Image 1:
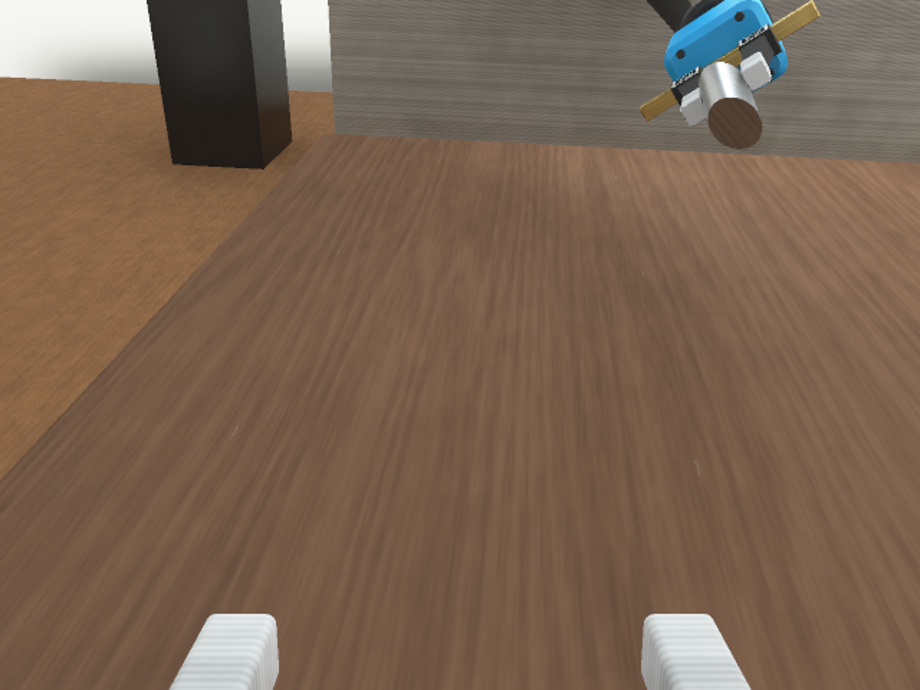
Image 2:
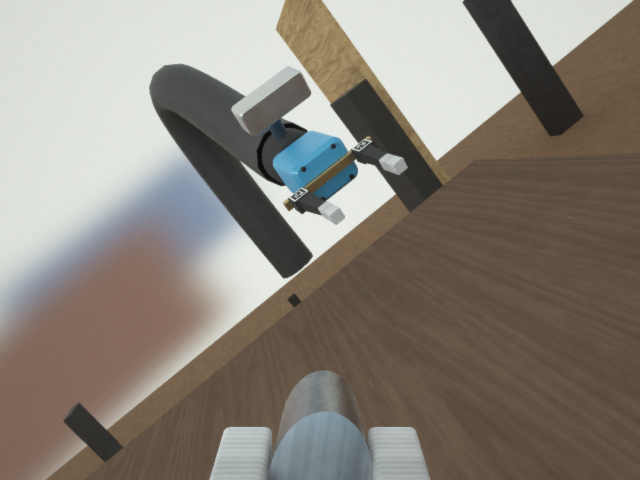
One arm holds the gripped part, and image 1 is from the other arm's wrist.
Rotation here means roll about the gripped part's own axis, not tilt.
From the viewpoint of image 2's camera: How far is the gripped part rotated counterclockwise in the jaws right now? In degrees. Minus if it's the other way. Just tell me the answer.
-8

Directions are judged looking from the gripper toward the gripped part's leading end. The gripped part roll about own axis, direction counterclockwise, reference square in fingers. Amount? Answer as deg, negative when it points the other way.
-8

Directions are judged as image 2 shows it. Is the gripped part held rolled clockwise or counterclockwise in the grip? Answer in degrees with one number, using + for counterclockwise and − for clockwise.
-8
